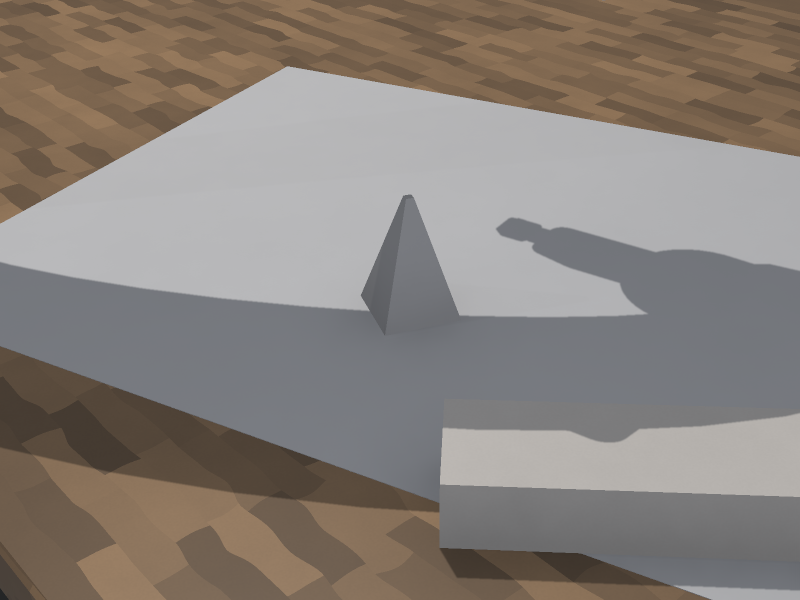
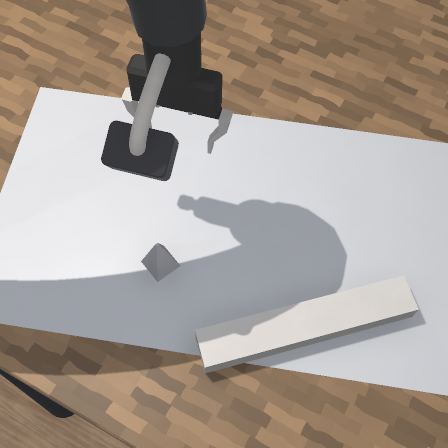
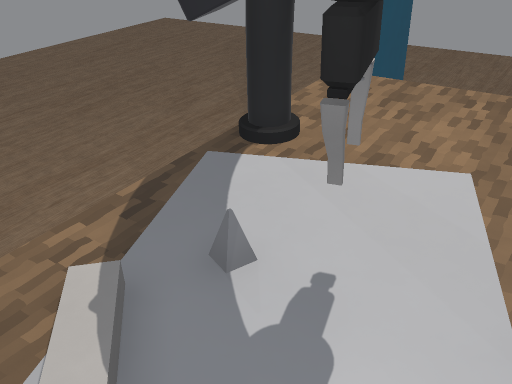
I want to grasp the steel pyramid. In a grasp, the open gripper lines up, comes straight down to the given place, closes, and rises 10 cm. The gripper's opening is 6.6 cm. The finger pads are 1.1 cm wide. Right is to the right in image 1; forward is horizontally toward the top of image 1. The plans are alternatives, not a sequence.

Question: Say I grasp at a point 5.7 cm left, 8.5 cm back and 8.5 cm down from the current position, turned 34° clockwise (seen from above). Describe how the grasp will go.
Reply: It's held firmly, and lifts cleanly.

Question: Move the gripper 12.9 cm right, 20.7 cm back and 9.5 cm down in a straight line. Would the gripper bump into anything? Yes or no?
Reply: Yes
